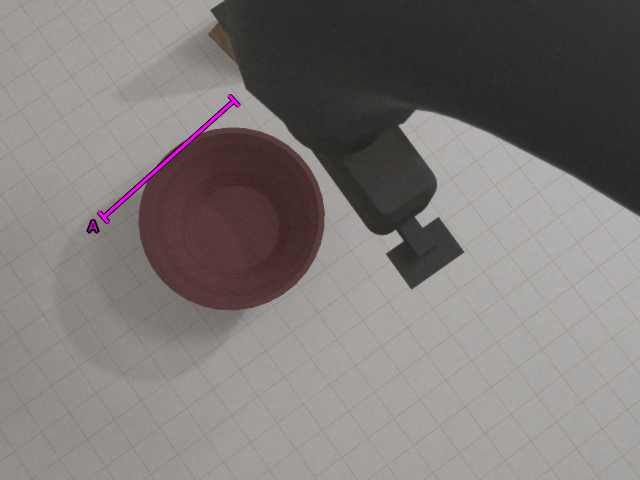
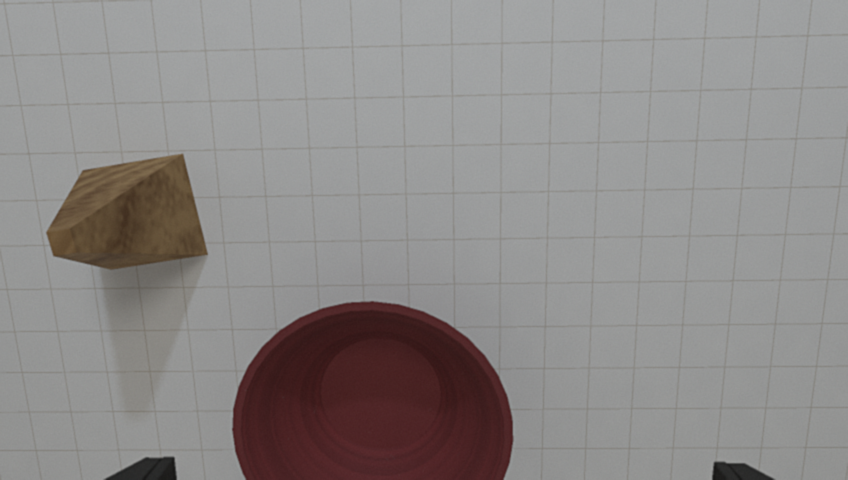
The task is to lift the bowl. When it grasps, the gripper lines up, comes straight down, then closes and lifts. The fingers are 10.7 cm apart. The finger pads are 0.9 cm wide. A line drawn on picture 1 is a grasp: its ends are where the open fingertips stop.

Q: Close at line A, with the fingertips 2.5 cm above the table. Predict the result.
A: A finger catches its edge, and pushes it aside.
